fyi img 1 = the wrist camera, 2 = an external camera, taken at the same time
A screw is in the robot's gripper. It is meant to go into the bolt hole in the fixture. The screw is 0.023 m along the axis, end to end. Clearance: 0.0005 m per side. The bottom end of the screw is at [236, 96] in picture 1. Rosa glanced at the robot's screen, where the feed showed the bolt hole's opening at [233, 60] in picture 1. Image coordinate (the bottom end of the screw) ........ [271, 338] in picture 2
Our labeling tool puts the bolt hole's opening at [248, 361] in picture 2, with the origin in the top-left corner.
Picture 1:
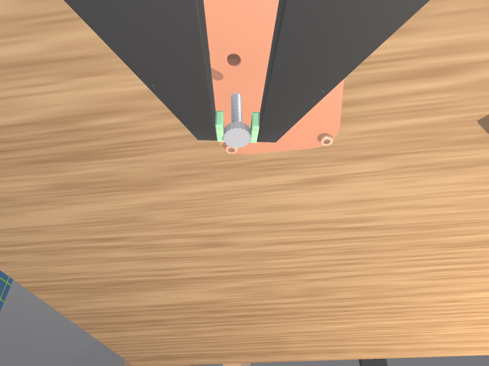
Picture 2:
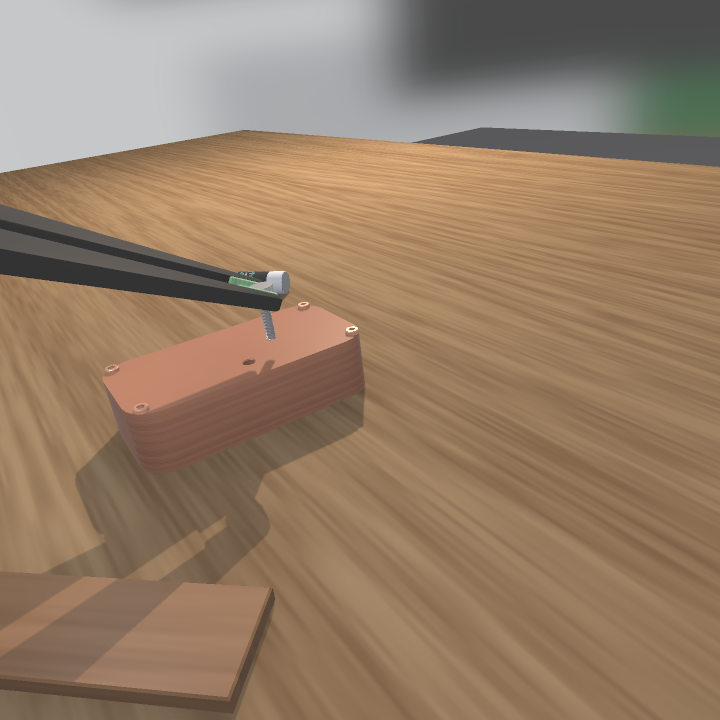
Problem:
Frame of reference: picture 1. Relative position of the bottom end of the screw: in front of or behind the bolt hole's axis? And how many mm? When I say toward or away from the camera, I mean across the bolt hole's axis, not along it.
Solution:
Behind, 11.2 mm
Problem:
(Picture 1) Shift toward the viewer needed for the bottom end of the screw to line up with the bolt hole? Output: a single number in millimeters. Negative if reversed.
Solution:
11.2
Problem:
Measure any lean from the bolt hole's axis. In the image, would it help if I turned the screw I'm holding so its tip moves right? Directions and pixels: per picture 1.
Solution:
Yes
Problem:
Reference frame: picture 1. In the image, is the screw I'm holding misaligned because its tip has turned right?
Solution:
No
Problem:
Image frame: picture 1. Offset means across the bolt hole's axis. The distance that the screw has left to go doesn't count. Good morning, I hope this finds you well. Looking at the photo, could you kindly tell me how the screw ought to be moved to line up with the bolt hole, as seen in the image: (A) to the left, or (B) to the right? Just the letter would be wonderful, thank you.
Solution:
A
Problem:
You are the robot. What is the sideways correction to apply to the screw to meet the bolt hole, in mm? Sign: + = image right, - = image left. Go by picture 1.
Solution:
-1.4 mm
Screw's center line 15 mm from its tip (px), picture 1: [236, 123]
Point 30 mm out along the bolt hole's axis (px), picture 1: [231, 115]
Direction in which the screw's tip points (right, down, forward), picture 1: [-0.02, -0.77, 0.64]
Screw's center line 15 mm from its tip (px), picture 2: [264, 303]
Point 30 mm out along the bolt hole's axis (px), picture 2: [234, 291]
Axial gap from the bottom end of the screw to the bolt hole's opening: 6.6 mm
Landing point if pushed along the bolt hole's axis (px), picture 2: [274, 353]
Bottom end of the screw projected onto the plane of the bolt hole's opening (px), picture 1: [236, 85]
